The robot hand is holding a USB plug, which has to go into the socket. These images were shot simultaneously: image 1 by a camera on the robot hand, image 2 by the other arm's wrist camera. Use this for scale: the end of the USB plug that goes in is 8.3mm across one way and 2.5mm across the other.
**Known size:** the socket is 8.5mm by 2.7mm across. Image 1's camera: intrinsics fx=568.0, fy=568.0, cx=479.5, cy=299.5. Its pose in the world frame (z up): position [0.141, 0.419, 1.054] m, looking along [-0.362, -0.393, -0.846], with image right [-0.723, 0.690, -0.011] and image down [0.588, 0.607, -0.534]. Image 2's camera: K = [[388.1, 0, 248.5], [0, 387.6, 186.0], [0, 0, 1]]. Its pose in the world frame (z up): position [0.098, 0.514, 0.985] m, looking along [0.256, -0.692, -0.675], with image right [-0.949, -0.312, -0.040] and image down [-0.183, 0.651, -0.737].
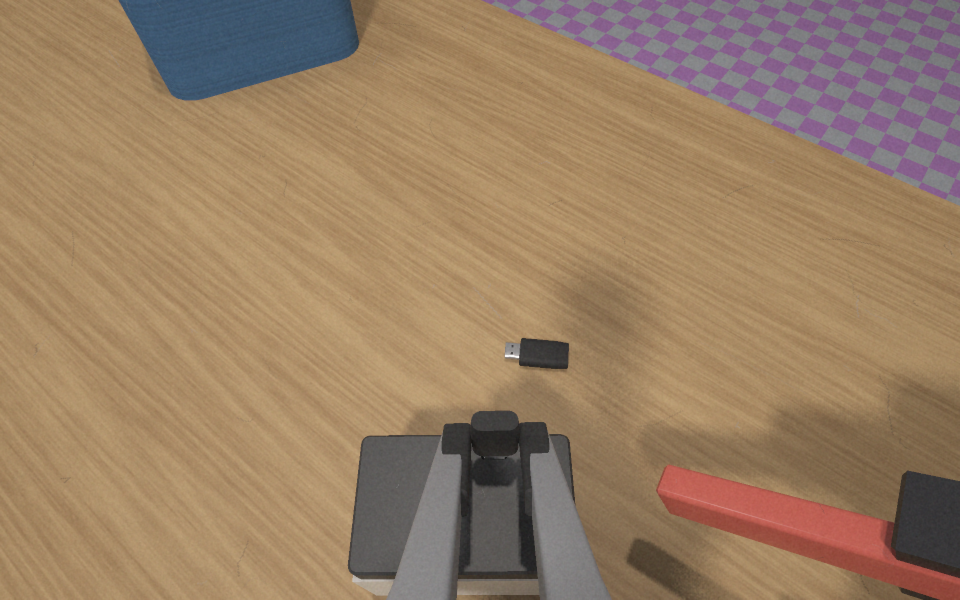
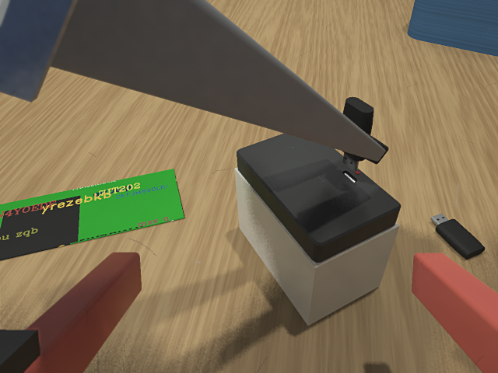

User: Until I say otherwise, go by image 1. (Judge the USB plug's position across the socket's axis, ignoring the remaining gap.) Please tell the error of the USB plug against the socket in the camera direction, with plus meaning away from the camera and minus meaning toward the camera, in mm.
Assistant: -1.4 mm
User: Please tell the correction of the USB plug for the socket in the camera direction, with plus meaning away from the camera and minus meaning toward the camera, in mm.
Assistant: +1.4 mm
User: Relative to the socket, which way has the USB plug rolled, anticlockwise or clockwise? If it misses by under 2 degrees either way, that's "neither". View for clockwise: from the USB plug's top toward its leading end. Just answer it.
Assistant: neither
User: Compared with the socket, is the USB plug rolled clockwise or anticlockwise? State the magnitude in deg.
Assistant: 0 degrees
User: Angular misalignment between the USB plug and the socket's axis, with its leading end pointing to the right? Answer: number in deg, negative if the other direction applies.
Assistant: +1
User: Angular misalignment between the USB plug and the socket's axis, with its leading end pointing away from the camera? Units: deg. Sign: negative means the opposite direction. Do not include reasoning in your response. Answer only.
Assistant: 0
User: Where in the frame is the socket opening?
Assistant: [494, 455]
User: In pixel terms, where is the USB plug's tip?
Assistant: [495, 453]
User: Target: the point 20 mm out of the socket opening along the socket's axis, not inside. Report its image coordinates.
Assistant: [494, 435]
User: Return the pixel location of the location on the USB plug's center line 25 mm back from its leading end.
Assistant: [494, 426]
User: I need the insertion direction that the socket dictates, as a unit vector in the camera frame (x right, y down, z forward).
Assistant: [0.01, 0.53, 0.85]
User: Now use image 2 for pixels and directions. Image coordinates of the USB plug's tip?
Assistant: [350, 165]
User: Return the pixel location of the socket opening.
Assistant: [349, 176]
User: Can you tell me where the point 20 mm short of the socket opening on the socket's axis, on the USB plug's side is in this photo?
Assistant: [356, 138]
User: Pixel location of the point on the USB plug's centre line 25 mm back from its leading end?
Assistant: [358, 114]
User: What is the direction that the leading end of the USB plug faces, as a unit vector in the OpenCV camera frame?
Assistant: [0.05, 0.75, 0.66]
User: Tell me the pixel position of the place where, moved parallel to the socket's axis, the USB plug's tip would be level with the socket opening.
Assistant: [347, 177]
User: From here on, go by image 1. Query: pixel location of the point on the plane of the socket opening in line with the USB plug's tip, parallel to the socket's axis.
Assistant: [495, 460]
